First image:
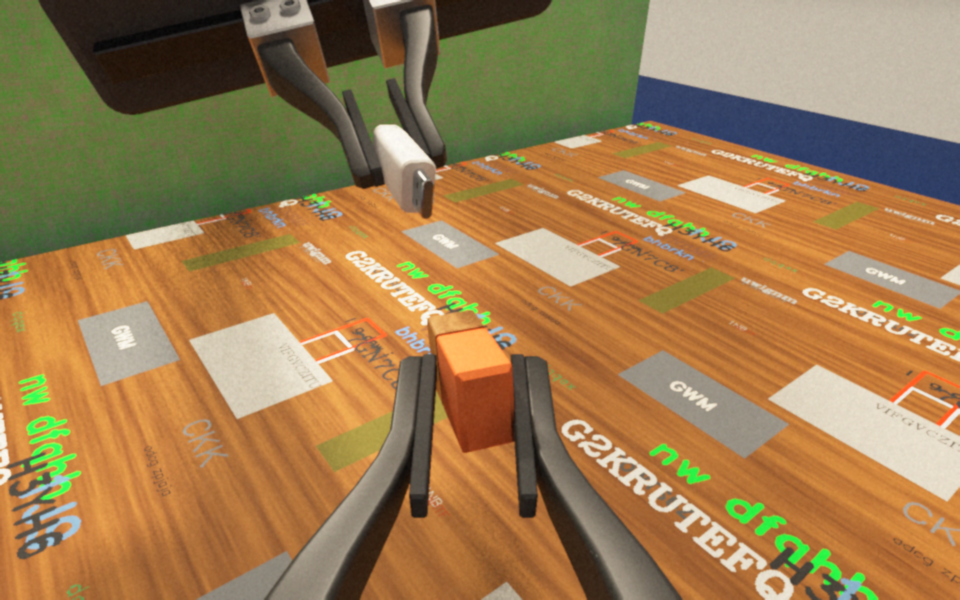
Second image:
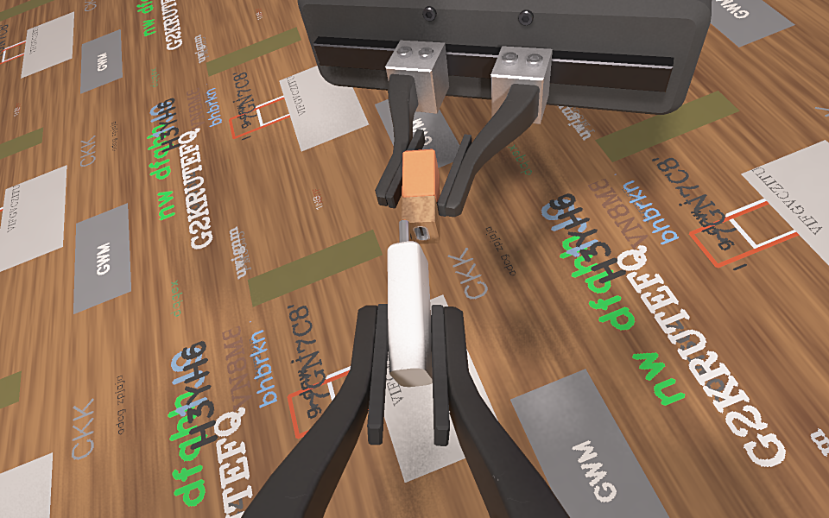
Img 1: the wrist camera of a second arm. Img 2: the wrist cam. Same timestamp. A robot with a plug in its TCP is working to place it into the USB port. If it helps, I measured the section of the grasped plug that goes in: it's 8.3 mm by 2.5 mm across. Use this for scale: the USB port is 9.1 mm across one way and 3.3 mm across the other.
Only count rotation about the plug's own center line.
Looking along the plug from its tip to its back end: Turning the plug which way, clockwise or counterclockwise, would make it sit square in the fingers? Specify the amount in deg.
16° counterclockwise
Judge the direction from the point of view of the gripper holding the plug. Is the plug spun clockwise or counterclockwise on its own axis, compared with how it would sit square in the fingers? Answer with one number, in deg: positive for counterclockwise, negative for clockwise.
16
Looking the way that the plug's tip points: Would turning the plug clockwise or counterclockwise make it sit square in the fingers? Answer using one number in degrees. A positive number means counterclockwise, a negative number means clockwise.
-16
